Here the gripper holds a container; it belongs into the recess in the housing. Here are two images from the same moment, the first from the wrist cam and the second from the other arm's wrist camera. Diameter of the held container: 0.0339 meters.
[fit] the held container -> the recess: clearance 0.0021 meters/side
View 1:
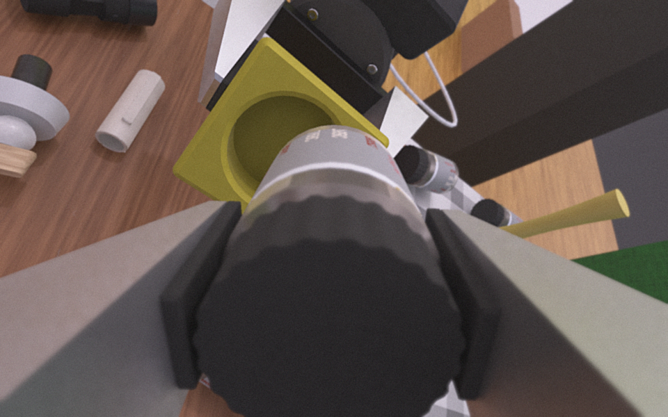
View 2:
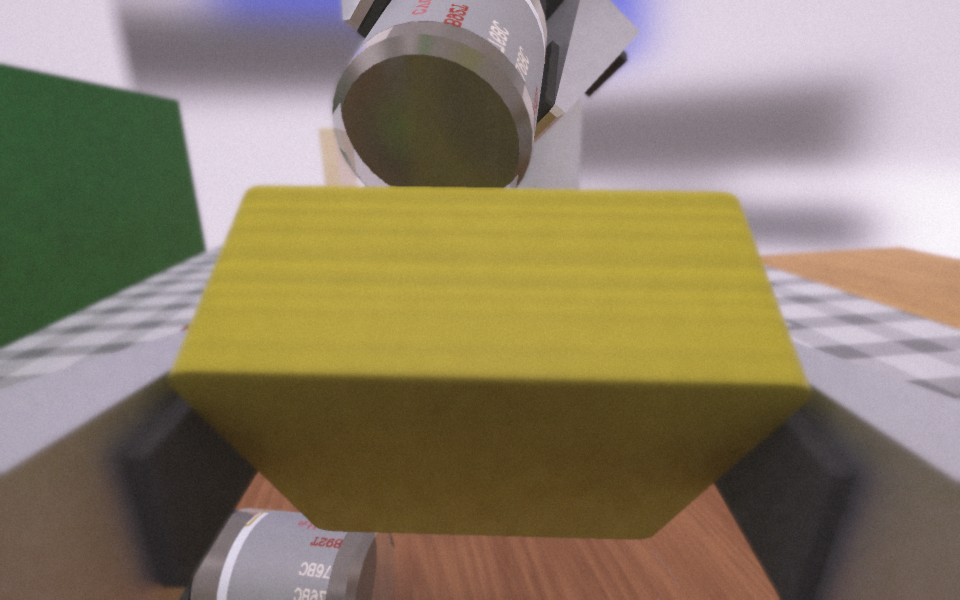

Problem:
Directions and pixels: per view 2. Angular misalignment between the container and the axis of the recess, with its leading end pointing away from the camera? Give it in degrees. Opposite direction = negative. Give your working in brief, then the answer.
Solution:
Leading end at (428, 146)
50 mm back along its center line: (473, 25)
If it were straight, that would be at (447, 1)
The difference has a component of 19.8 px farther from the camera
At about 4.62 px/mm, that's 19.8 / 4.62 = 4.3 mm
Its rear end leans asin(4.3 / 50) = 5° that way, so its leading end points closer to the camera
=> -5

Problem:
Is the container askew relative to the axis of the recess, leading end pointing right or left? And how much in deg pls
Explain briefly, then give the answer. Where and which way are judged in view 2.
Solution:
Leading end at (428, 146)
50 mm back along its center line: (473, 25)
If it were straight, that would be at (447, 1)
The difference has a component of 28.0 px right
At about 4.49 px/mm, that's 28.0 / 4.49 = 6.2 mm
Its rear end leans asin(6.2 / 50) = 7° that way, so its leading end points left
=> 7° left

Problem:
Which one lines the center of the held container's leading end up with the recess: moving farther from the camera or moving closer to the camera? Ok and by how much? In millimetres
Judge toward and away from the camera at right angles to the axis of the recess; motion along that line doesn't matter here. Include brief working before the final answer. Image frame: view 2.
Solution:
View 2: leading end at (428, 146), recess at (484, 313)
View 1: leading end at (334, 189), recess at (286, 157)
Let g be the gap along the axis, d the offset away from view 2's camera, and s the offset to the right in view 2
s ≈ -10.2 mm
In view 2 it looks 27.4 mm out along the axis: 0.82 g - 0.57 d - 0.05 s = 27.4
In view 1 it looks 9.0 mm out along the axis: 0.27 g + 0.78 d - 0.56 s = 9.0
Solving: g = 28.8 mm, d = -5.8 mm
=> 5.8 mm farther

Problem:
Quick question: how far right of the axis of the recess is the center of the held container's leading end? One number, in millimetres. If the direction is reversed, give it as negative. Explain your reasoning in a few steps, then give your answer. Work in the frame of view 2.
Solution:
Leading end at (428, 146), recess at (484, 313)
Gap along the axis ≈ 28.8 mm
Pushed straight in, it lands at (411, 283)
Its miss has a component of 74.1 px left
Scale that way ≈ 7.26 px/mm
Offset = 74.1 / 7.26 = 10.2 mm
=> -10.2

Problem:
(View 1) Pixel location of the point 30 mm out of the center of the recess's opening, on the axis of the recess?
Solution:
(289, 189)

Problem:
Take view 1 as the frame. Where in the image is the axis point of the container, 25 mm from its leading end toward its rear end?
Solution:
(332, 234)

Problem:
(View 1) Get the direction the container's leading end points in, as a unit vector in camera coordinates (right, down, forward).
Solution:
[0.02, -0.41, 0.91]

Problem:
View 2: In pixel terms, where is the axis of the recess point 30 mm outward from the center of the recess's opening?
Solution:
(487, 174)

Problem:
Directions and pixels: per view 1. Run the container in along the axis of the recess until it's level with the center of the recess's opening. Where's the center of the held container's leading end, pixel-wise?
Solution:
(322, 158)
